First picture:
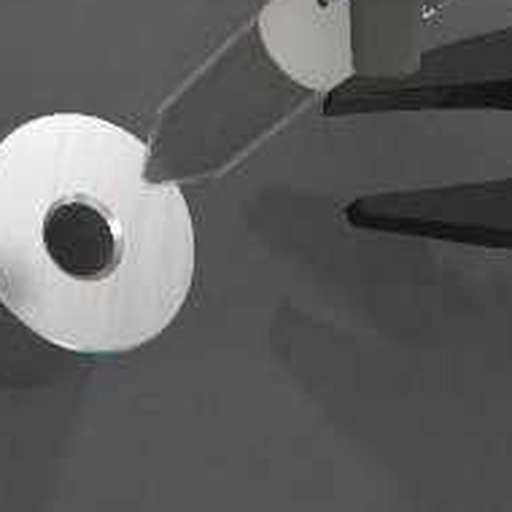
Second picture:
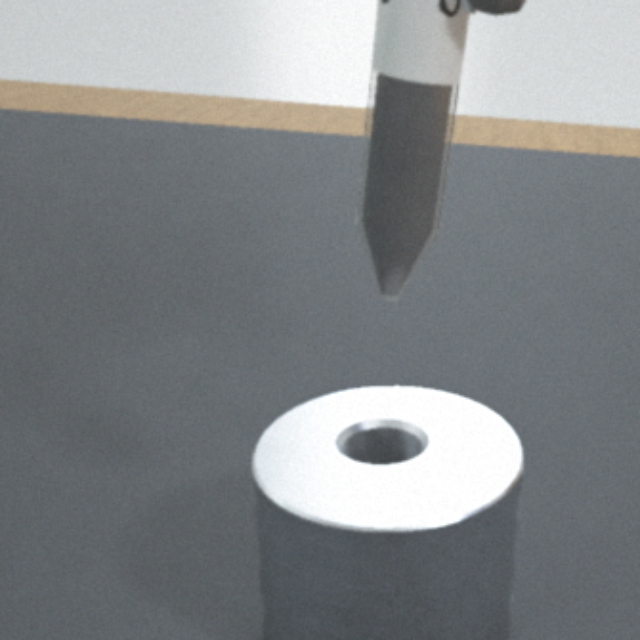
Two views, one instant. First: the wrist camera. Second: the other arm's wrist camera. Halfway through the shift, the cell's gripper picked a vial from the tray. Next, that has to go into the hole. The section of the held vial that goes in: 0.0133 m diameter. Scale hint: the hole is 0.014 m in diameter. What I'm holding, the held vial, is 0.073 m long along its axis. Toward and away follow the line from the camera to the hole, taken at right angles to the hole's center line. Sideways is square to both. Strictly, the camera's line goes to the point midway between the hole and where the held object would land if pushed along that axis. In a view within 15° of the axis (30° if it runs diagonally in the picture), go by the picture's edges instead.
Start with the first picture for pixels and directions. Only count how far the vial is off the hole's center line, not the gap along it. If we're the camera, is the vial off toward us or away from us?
toward us
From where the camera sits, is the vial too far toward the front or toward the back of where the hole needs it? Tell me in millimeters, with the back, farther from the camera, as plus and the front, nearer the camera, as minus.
-1.4 mm
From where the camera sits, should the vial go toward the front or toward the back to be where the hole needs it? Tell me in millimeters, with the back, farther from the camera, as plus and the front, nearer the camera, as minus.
+1.4 mm
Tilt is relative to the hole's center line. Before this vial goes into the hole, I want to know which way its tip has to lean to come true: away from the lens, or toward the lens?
Away from the lens
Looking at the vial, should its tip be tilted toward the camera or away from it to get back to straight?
away
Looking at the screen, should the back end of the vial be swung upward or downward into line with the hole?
downward
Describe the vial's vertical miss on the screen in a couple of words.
Too far up
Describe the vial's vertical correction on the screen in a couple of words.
Move it down
